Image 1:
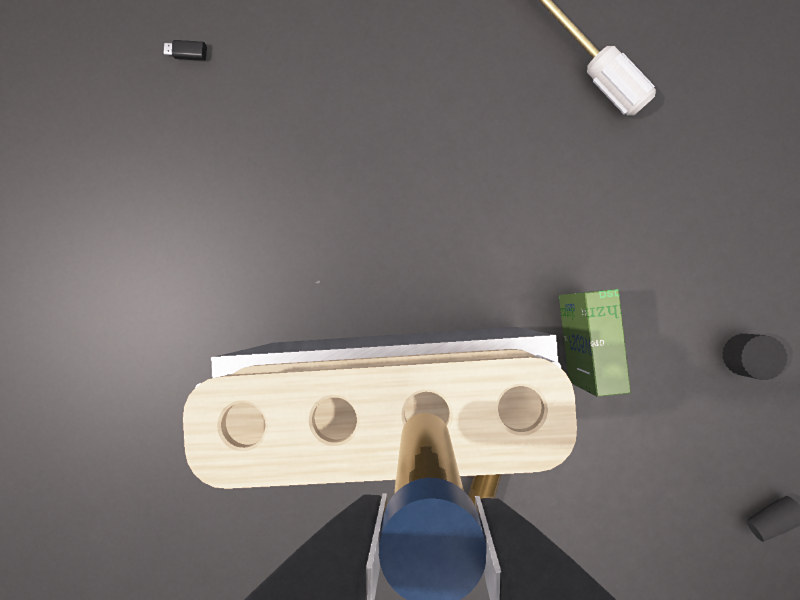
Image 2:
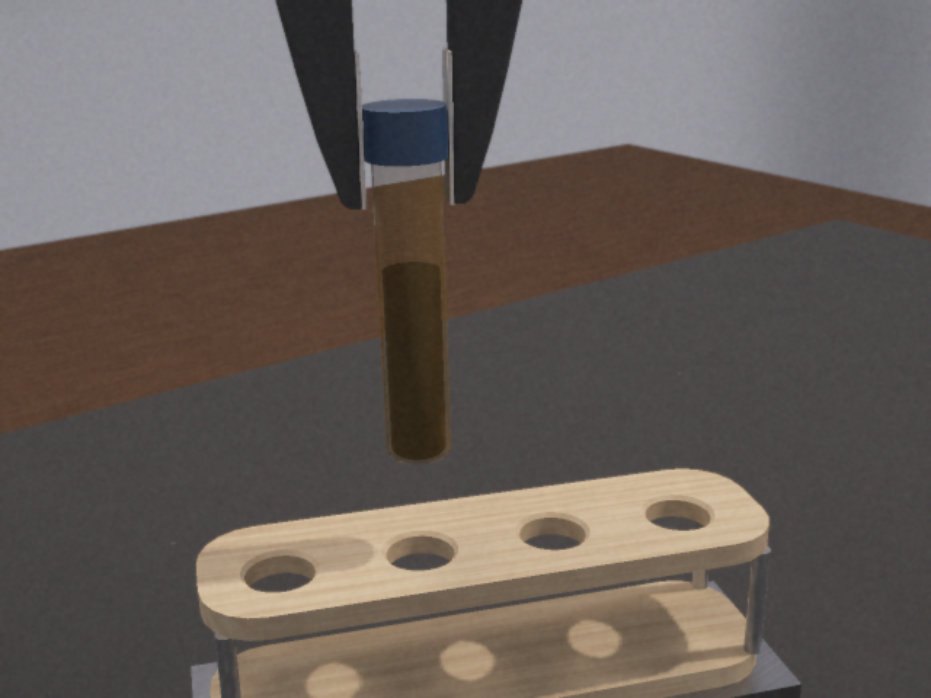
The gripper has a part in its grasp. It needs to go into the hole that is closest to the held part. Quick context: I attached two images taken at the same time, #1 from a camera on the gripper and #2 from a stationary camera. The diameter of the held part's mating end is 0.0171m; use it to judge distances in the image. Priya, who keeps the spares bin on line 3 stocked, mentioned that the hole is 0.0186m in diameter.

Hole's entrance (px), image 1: (427,415)
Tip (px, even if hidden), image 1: (425,436)
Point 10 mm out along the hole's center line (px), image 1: (427,420)
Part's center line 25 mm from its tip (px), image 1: (426,456)
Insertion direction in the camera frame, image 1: [0.04, 0.01, 1.00]
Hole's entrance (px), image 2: (420,549)
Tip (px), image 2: (419,451)
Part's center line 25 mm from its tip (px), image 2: (415,364)
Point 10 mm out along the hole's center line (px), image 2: (419,517)
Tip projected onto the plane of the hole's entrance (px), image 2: (422,546)
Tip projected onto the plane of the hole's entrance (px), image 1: (425,419)
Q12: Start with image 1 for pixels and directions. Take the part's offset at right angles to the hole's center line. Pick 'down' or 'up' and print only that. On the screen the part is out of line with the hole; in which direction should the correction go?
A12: up
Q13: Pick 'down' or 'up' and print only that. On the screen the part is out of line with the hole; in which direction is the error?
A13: down
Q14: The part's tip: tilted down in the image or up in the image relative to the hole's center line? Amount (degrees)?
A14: 0°
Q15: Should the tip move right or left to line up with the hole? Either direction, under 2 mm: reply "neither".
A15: neither
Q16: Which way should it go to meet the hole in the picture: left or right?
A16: Right
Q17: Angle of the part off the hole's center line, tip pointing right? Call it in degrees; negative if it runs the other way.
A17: -1
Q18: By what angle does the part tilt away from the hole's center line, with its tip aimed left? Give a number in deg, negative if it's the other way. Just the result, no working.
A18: 1
